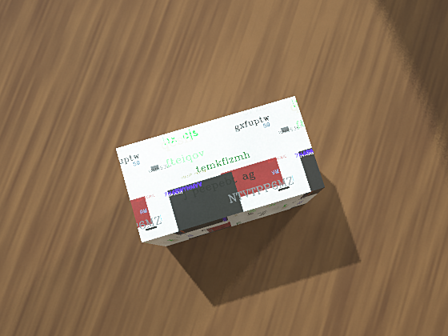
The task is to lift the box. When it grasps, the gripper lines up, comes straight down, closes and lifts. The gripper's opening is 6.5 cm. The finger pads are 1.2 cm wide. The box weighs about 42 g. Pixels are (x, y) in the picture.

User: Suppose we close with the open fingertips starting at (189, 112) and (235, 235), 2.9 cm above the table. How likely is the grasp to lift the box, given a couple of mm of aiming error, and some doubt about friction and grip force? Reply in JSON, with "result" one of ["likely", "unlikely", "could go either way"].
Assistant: {"result": "likely"}
